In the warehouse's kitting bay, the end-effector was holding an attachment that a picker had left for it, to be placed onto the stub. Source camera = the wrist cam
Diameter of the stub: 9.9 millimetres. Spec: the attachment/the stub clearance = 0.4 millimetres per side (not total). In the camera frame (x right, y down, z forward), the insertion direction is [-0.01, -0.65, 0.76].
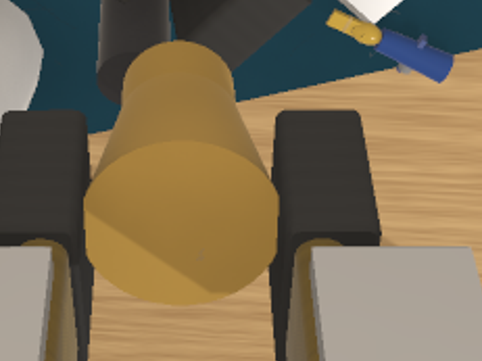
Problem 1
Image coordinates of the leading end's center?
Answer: [178, 88]
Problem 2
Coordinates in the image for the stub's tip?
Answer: [133, 79]
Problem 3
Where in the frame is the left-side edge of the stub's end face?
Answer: [96, 80]
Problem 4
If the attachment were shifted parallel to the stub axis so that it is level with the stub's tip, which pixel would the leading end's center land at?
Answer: [178, 80]
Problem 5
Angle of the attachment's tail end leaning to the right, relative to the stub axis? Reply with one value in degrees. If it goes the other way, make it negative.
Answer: 0
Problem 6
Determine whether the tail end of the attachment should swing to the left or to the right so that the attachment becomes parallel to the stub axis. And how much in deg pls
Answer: 0°
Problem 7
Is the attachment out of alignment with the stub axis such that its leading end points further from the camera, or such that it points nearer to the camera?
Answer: Further
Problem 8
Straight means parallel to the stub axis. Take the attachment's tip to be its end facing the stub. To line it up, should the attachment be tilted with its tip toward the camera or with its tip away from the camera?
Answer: Tilt it 12° with its tip toward the camera.
